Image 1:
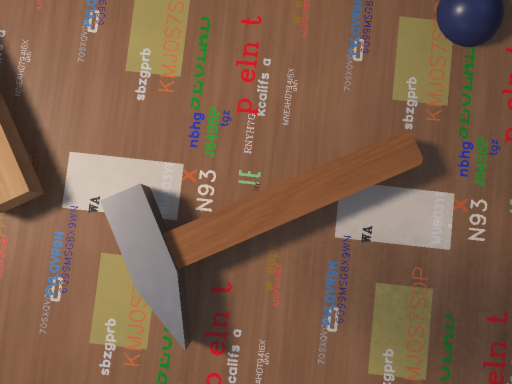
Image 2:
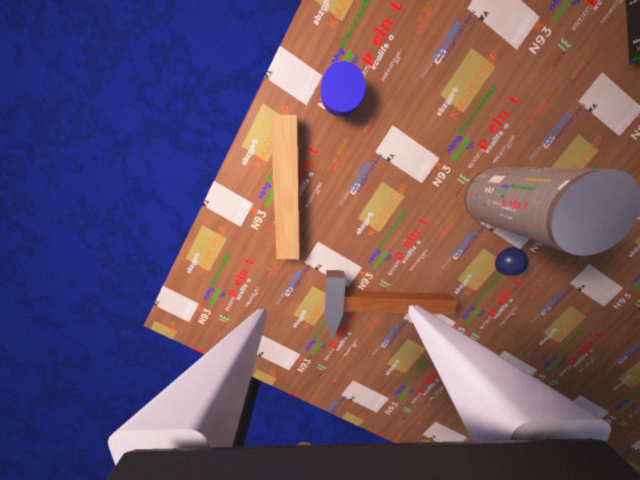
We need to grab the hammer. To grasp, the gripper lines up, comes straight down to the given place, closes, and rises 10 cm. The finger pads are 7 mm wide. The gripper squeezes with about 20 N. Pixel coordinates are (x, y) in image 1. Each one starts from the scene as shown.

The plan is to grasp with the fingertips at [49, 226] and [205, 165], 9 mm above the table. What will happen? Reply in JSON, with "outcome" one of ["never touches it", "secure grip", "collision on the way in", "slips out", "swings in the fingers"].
{"outcome": "secure grip"}

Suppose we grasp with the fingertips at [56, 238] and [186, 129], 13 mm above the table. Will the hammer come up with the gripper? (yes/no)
no

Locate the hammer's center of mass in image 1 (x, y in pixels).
[164, 248]

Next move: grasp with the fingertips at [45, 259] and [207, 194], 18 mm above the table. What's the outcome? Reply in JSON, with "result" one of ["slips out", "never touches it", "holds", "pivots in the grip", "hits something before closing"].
{"result": "holds"}

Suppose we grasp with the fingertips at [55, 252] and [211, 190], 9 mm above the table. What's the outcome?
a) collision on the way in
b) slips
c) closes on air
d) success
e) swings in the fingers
d

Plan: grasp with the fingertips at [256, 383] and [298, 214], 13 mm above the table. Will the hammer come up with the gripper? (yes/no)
no

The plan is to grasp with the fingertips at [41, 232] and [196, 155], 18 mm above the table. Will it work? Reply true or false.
true

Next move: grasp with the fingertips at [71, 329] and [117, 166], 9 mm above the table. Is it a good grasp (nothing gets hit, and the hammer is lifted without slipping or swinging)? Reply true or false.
false
